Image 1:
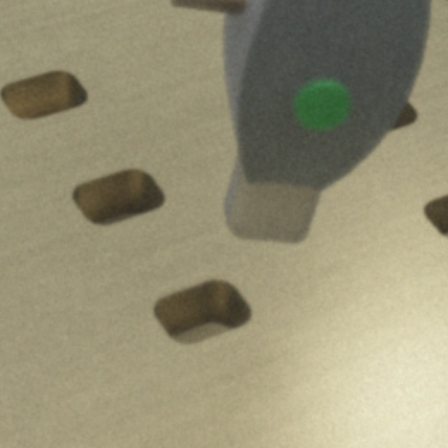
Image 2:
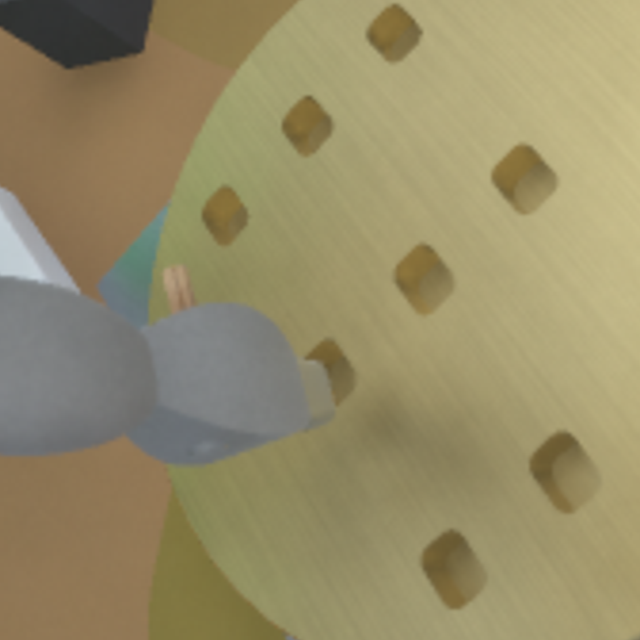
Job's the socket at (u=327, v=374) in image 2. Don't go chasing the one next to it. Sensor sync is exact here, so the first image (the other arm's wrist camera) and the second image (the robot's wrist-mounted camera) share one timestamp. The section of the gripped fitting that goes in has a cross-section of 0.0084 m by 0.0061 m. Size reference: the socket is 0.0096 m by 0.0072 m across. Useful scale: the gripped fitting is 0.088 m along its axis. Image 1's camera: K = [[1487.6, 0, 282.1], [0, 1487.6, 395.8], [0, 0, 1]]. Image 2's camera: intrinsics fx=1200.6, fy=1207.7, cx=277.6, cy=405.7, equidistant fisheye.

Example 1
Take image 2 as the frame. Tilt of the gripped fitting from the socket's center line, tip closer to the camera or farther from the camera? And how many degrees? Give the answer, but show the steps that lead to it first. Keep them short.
If it were straight, the gripped fitting would be seen about 37° from end-on
It's seen about 30° from end-on
Its back end leans 37 - 30 = 7° closer to the camera, so its tip points farther from the camera
Answer: 7° farther
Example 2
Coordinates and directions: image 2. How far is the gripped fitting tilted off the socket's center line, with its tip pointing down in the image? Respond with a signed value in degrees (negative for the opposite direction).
-6
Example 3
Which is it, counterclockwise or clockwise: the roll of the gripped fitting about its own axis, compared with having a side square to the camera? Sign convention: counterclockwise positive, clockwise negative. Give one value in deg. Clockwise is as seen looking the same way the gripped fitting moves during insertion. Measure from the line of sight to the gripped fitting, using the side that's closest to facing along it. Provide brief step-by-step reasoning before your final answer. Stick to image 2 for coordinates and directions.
Across its tip, its midline runs from (304, 366) to (319, 425)
Square to the camera, that would run from (315, 365) to (309, 426)
So it's rolled about 23° counterclockwise
Answer: 23
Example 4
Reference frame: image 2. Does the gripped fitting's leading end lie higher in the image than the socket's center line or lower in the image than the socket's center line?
lower
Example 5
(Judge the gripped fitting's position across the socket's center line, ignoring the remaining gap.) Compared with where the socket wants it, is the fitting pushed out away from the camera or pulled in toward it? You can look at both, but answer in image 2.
Pulled in
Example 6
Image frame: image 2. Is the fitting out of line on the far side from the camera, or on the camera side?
On the camera side, 5.9 mm.
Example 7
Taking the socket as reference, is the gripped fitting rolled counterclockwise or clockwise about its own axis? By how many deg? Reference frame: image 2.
23° clockwise
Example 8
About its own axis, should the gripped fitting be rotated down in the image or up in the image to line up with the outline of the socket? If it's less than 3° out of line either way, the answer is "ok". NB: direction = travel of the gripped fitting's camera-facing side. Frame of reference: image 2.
up
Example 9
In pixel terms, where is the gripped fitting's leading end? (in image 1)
(264, 222)
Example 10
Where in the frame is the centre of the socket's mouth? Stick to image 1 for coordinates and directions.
(202, 311)
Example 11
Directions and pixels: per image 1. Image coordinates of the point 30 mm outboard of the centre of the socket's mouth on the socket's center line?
(218, 78)
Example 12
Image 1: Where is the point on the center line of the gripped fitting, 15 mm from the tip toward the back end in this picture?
(301, 99)
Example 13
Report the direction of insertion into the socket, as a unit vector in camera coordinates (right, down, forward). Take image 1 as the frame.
[-0.09, 0.64, 0.76]
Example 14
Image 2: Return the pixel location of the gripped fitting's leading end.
(312, 395)
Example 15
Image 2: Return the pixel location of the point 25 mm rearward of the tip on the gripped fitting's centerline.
(201, 384)
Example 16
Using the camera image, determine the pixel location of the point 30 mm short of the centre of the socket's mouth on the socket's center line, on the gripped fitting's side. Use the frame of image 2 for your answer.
(185, 325)
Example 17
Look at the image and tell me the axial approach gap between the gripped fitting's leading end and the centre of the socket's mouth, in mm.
9.5
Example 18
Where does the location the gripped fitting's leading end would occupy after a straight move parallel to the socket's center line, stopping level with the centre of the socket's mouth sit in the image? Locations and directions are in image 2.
(352, 408)
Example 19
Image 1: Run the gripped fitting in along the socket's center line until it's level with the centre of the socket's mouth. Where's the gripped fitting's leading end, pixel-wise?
(257, 288)
